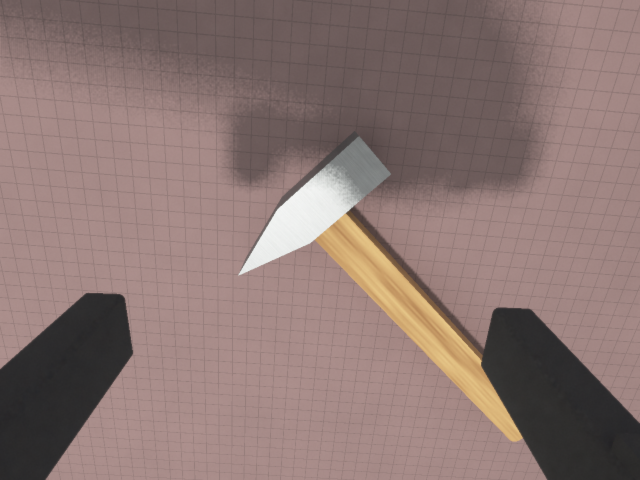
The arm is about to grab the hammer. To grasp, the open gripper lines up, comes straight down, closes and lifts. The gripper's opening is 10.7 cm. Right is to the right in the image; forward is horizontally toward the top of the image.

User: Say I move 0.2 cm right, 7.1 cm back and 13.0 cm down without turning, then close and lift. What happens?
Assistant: A finger hits the hammer on the way in.

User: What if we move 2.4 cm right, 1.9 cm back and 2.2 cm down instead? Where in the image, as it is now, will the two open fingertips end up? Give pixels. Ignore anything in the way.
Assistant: (230, 336) and (520, 346)

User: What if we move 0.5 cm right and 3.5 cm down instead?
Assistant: (183, 274) and (463, 285)
